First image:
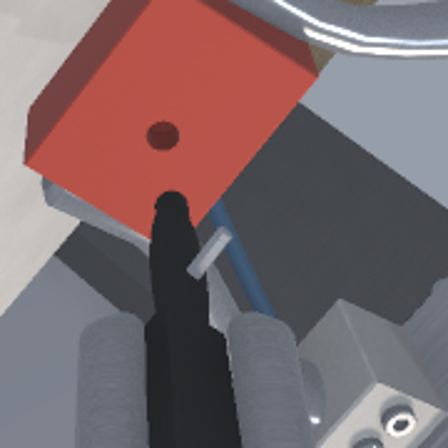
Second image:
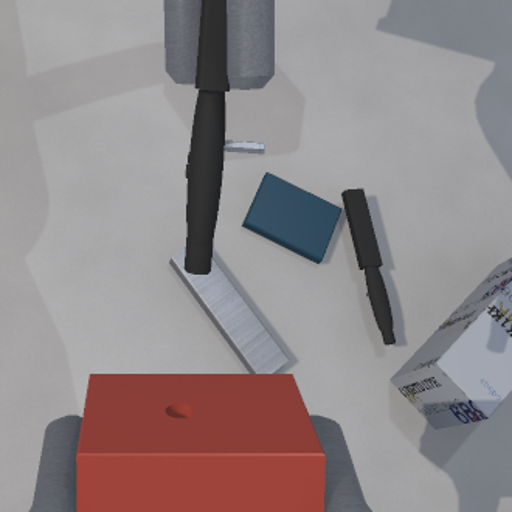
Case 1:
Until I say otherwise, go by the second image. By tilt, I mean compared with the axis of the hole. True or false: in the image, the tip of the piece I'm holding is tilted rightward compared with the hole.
False
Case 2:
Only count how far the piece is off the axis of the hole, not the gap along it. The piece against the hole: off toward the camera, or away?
away
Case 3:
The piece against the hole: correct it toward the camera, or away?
toward the camera
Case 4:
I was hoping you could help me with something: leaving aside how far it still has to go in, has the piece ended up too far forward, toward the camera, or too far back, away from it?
back
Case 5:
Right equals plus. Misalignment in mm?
2 mm
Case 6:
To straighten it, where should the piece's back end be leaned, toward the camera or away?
It should be leaned toward the camera.
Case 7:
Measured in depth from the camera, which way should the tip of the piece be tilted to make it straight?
Away from the camera
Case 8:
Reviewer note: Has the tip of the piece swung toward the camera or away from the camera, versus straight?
The tip has swung 4° toward the camera.
